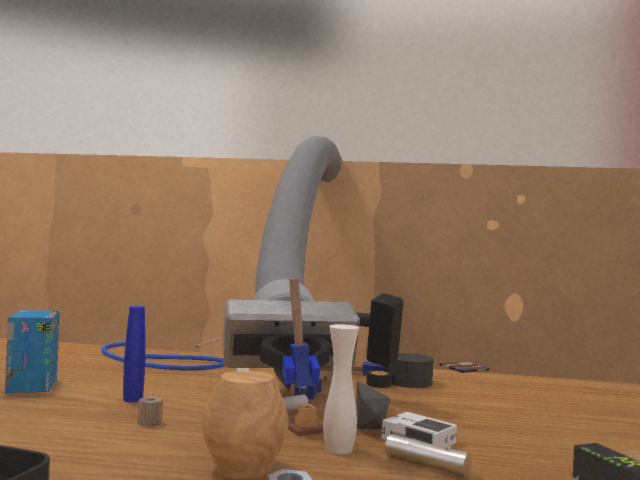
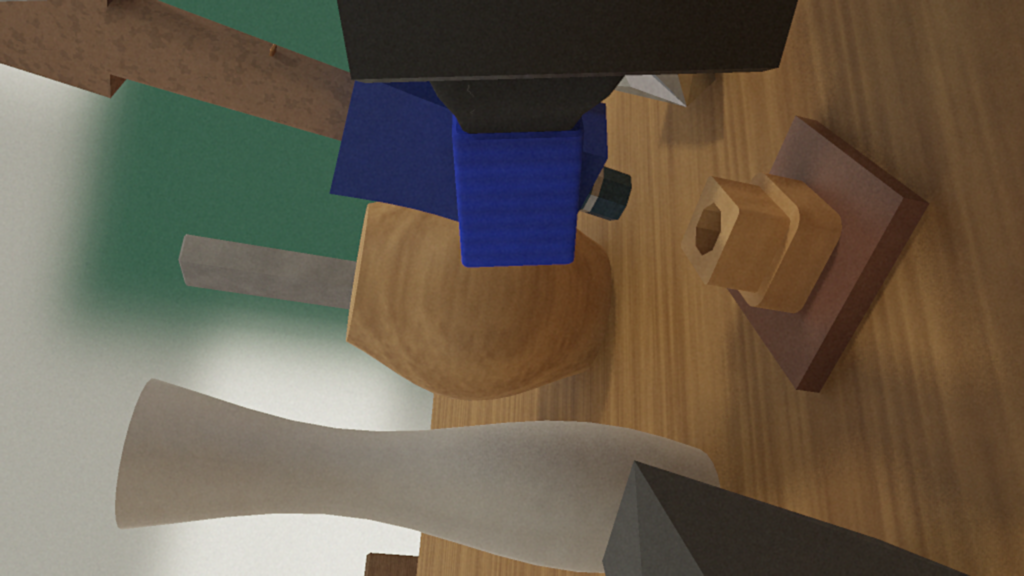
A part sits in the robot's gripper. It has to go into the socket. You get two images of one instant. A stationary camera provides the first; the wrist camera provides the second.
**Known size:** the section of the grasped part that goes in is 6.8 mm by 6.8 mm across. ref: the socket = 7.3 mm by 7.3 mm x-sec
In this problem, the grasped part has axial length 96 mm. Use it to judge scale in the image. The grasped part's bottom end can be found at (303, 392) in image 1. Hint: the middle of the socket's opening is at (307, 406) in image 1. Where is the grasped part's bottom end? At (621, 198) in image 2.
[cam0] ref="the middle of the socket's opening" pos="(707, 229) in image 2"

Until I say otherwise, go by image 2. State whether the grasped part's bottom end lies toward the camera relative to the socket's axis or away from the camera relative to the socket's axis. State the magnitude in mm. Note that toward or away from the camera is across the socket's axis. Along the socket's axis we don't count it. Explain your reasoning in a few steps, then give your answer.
Image 2: tip at (621, 198), socket at (707, 229)
Image 1: tip at (303, 392), socket at (307, 406)
Let g be the gap along the axis, d the offset away from image 2's camera, and s the offset downward in image 2
s ≈ -2.0 mm
In image 2 it looks 12.9 mm out along the axis: 0.89 g + 0.45 d = 12.9
In image 1 it looks 11.6 mm out along the axis: 0.96 g - 0.2 d - 0.18 s = 11.6
Solving: g = 12.5 mm, d = 3.9 mm
Answer: Away, 3.9 mm
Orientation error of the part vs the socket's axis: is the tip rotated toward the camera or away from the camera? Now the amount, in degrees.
Toward, 3°
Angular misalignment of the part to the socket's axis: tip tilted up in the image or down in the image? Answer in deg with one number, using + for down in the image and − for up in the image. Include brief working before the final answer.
Tip at (621, 198)
50 mm back along its center line: (280, 85)
If it were straight, that would be at (268, 129)
The difference has a component of 46.4 px up in the image
At about 7.67 px/mm, that's 46.4 / 7.67 = 6.0 mm
Its tail end leans asin(6.0 / 50) = 7° that way, so its tip points down in the image
Answer: 7
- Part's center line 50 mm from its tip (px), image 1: (298, 333)
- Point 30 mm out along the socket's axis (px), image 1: (308, 371)
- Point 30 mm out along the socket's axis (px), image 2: (509, 191)
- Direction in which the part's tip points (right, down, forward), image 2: [0.94, 0.28, 0.19]
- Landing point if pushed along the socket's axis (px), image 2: (699, 213)
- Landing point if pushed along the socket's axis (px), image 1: (302, 407)
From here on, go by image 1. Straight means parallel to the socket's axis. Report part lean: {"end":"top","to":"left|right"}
{"end":"top","to":"left"}
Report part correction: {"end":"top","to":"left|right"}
{"end":"top","to":"right"}
